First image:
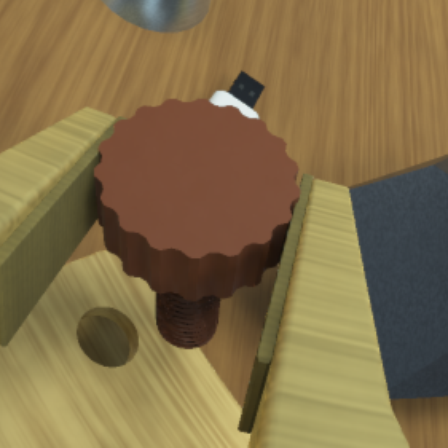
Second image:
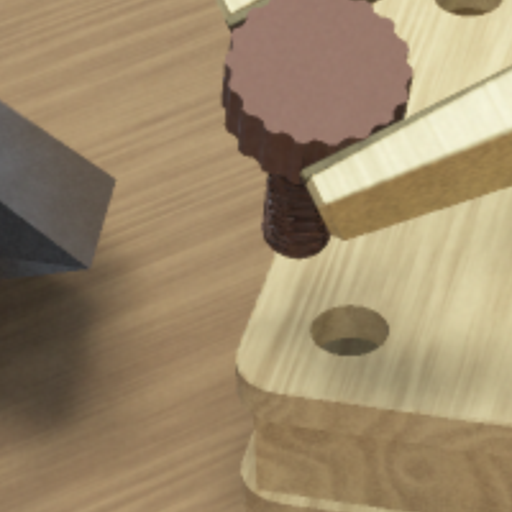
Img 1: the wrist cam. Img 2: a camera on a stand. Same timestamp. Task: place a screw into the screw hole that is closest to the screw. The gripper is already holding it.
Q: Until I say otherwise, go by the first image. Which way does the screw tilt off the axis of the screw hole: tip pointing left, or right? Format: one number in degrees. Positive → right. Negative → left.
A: 20
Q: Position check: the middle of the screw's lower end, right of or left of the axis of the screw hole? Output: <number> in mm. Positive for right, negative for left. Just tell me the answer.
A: 9.4
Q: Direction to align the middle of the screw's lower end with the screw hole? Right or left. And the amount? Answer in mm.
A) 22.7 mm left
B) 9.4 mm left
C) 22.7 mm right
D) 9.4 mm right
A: B
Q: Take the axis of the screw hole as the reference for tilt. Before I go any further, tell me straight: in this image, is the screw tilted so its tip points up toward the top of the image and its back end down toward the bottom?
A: No
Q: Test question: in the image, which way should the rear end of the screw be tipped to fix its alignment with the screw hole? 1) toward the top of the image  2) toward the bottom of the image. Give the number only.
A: 2
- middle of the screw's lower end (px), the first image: (186, 323)
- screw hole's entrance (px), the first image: (108, 336)
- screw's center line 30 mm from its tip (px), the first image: (193, 217)
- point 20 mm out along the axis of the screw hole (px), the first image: (141, 304)
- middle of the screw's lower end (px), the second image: (296, 230)
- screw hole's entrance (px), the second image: (349, 330)
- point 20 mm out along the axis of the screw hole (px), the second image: (347, 216)
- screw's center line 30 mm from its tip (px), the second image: (313, 107)
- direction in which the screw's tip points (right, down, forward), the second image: [-0.09, 0.44, 0.89]
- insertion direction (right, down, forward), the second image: [0.01, 0.72, 0.70]
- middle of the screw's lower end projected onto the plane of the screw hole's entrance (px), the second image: (299, 300)
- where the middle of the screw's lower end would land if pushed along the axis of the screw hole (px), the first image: (162, 341)
